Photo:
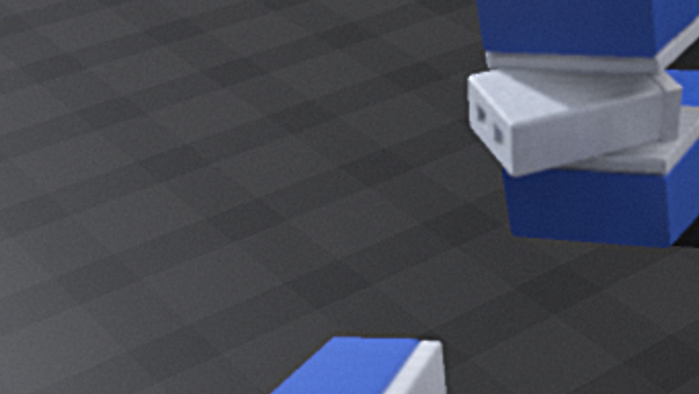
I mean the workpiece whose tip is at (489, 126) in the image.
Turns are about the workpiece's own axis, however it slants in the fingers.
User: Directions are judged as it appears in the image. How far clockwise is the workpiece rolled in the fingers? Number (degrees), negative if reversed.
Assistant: +16
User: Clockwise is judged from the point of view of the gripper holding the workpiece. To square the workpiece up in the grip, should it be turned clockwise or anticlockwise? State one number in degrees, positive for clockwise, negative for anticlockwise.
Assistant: +16
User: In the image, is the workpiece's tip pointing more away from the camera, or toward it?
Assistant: toward
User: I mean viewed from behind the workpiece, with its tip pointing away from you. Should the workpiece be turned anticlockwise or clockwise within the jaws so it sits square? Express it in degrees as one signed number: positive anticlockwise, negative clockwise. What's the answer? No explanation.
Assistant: -16
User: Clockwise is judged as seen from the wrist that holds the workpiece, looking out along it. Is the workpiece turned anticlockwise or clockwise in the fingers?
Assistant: anticlockwise
